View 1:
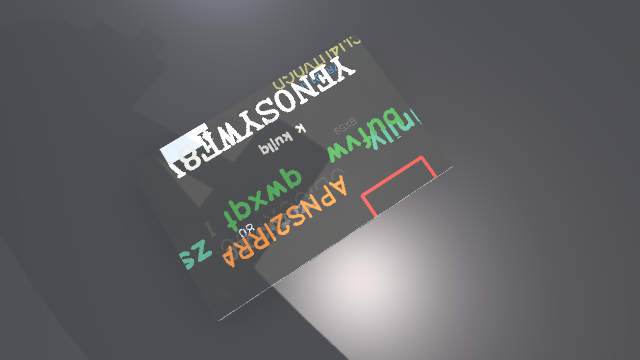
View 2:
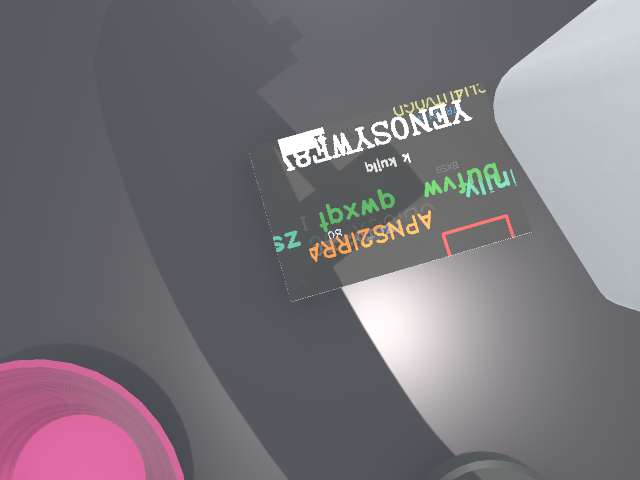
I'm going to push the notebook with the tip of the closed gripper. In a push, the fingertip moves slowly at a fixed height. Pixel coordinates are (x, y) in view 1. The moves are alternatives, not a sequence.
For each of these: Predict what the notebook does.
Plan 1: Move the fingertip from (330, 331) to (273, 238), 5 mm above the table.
It slides, and turns clockwise by about 10° (seen from above).
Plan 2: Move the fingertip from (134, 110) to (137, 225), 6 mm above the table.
It slides, and turns counterclockwise by about 15° (seen from above).
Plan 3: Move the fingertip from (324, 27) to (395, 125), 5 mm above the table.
It slides, and turns clockwise by about 30° (seen from above).
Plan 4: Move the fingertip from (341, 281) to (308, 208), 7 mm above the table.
It slides along with almost no turn.
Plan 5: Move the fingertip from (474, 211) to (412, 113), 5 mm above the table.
It slides, and turns counterclockwise by about 20° (seen from above).
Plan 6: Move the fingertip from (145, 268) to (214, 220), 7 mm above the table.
It slides along with almost no turn.
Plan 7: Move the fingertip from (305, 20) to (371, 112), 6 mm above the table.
It slides, and turns clockwise by about 25° (seen from above).
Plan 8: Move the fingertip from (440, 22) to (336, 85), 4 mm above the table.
It slides, and turns counterclockwise by about 10° (seen from above).
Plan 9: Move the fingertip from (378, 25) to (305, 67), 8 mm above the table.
It slides, and turns counterclockwise by about 15° (seen from above).
